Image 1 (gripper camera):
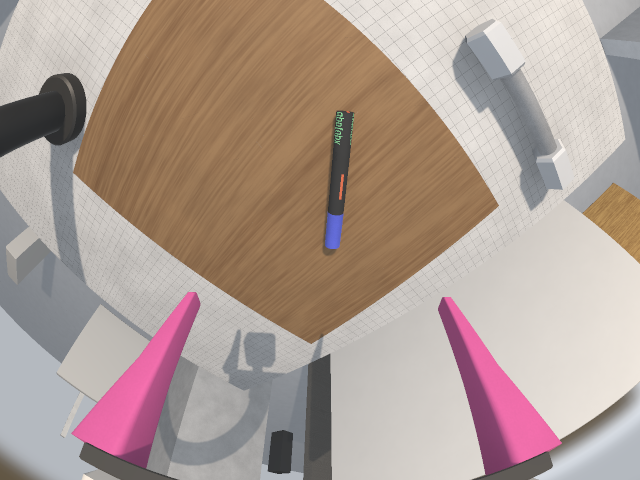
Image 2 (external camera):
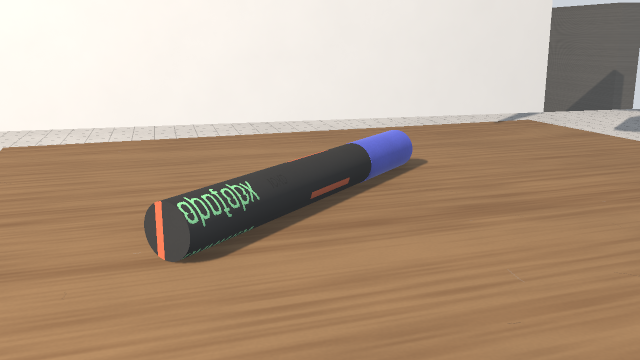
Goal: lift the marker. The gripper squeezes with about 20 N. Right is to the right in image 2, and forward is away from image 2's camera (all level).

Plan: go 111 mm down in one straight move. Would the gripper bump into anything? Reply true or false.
false
